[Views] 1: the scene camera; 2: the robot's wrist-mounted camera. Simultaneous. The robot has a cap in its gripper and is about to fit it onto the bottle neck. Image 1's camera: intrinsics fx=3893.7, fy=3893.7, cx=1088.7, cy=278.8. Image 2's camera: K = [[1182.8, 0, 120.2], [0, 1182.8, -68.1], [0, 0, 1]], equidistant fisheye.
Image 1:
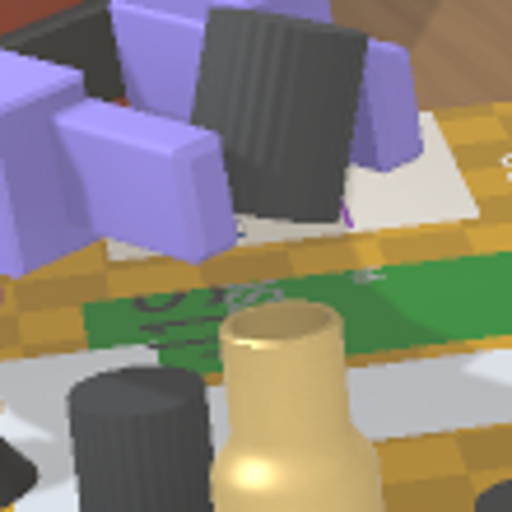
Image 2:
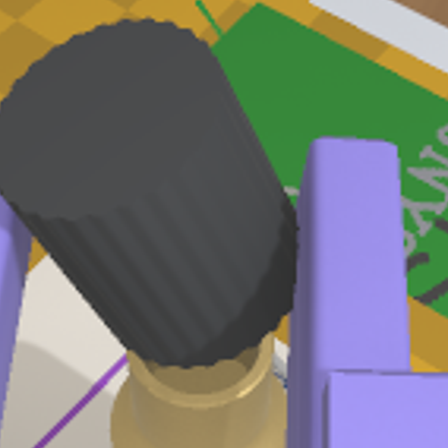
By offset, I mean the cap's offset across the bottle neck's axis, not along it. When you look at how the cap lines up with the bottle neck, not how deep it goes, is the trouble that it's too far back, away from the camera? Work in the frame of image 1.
Yes
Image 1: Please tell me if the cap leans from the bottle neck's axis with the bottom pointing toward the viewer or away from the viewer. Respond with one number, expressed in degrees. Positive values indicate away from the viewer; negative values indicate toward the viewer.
-12
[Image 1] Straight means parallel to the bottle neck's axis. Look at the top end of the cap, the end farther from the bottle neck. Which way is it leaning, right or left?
Right
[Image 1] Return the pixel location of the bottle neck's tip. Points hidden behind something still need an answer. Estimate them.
(279, 321)
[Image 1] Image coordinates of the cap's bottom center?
(258, 208)
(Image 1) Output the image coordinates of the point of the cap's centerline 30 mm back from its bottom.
(288, 29)
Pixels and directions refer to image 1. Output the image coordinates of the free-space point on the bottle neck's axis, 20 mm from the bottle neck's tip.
(268, 208)
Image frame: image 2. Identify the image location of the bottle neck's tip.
(200, 340)
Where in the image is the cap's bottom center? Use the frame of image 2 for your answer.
(203, 272)
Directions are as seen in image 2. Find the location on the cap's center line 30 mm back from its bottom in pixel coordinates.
(105, 122)
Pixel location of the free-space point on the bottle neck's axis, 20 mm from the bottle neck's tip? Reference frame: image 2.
(198, 262)
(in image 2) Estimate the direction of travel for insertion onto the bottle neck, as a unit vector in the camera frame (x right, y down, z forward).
[0.06, 0.75, 0.66]
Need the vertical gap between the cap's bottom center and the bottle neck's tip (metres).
0.0200 m
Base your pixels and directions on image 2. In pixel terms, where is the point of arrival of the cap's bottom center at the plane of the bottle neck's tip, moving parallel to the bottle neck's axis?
(204, 350)
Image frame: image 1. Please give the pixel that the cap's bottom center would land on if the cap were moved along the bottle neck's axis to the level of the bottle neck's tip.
(270, 321)
